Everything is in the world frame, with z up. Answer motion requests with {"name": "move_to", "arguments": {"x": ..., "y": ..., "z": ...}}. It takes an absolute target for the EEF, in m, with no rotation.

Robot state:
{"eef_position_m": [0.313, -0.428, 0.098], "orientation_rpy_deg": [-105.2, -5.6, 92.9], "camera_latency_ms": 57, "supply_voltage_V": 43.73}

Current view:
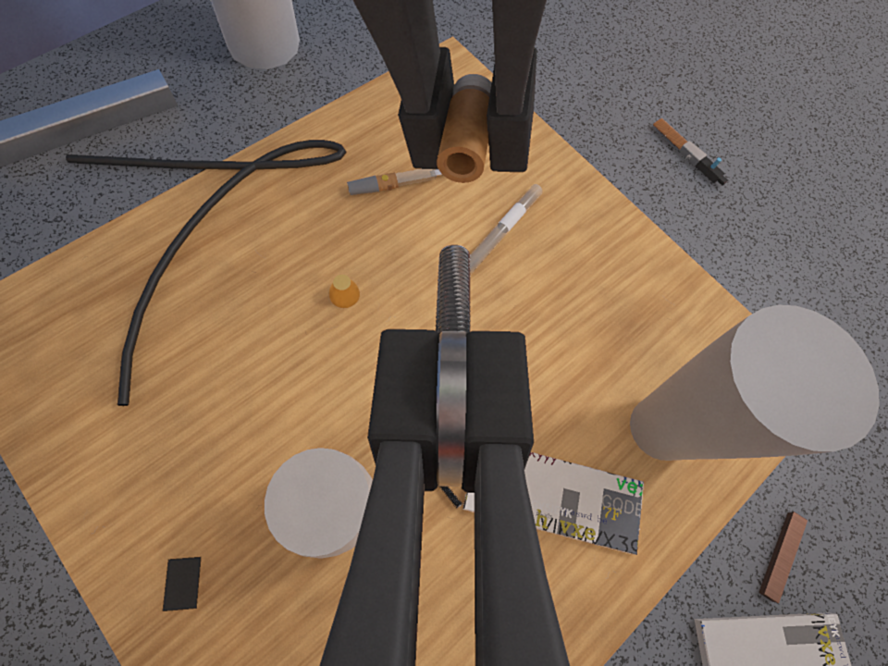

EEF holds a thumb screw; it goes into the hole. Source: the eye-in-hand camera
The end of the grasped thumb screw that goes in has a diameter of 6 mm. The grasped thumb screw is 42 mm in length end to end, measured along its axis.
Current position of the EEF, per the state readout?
[0.313, -0.428, 0.098]
